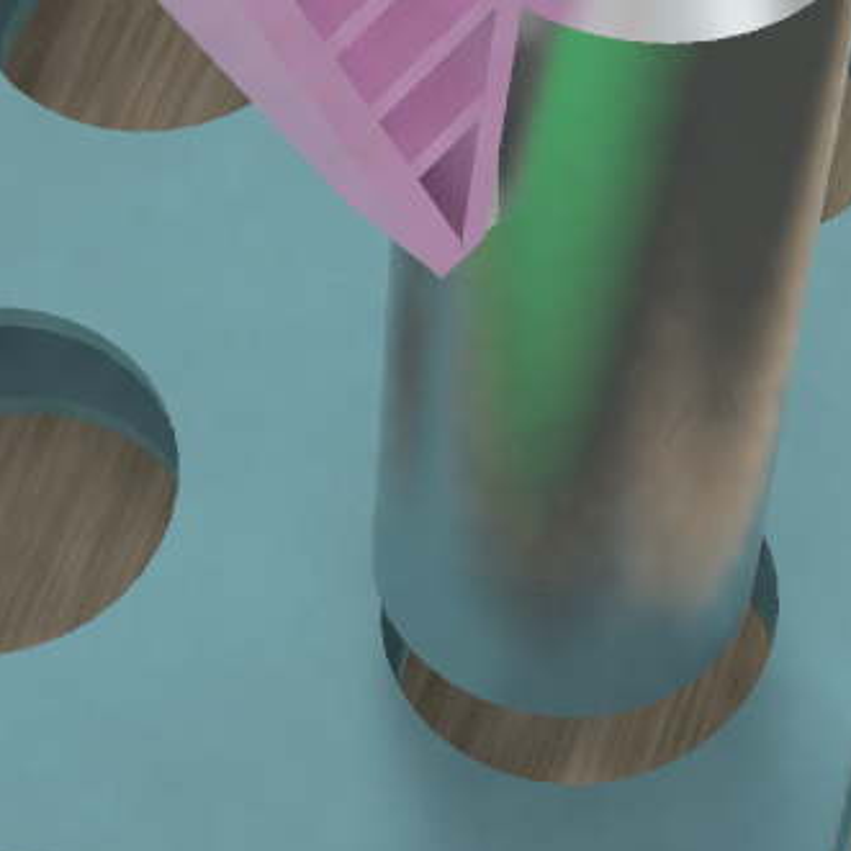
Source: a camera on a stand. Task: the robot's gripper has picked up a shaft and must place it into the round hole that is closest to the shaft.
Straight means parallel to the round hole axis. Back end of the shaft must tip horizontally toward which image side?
Left

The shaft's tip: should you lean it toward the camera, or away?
away

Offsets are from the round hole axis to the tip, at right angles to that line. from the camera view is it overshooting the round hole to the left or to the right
to the left

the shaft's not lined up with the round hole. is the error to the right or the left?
to the left

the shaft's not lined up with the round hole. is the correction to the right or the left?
to the right

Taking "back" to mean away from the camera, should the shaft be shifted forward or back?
forward

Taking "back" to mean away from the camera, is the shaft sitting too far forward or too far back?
too far back

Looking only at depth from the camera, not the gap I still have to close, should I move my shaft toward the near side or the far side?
Toward the near side.
